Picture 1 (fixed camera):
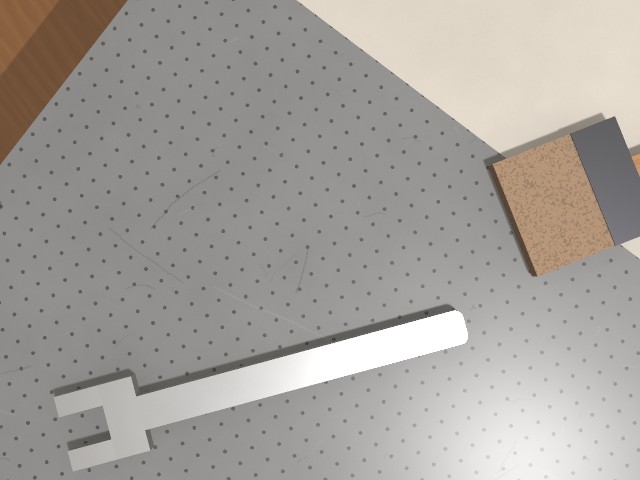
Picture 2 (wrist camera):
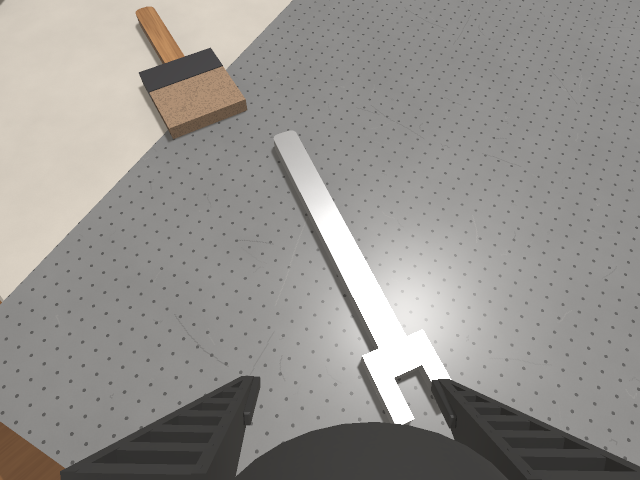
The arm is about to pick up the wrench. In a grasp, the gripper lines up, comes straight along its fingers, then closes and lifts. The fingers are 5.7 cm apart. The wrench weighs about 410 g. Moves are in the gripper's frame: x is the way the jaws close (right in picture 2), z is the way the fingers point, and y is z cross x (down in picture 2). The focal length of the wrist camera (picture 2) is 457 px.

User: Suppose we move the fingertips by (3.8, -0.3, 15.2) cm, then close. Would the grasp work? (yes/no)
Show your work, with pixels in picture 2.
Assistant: Open fingertips: (346, 266) and (433, 267)
Their height above the table: 0.7 cm
Way in: a finger hits the wrench at (339, 271).
Answer: no
